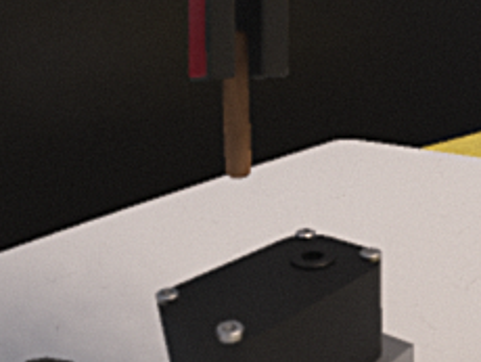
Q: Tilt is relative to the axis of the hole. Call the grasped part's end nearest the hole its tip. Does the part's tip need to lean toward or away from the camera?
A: It needs to lean away from the camera.
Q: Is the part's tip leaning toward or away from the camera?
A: It's leaning toward the camera.
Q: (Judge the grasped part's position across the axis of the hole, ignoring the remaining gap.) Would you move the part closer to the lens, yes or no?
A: No
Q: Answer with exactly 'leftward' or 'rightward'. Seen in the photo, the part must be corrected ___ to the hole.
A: rightward
